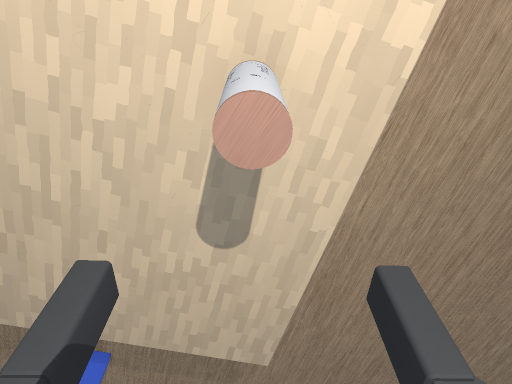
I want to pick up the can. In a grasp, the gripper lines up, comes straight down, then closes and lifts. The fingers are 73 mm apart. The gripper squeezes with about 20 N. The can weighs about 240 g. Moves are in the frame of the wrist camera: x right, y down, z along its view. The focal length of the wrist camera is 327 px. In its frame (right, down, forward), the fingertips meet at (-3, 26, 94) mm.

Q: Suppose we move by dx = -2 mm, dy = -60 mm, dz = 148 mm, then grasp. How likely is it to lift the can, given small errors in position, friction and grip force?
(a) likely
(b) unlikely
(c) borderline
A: c

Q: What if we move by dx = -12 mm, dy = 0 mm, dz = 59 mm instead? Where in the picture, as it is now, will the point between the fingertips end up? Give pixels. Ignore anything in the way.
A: (223, 246)

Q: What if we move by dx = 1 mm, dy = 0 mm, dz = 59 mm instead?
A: (251, 246)
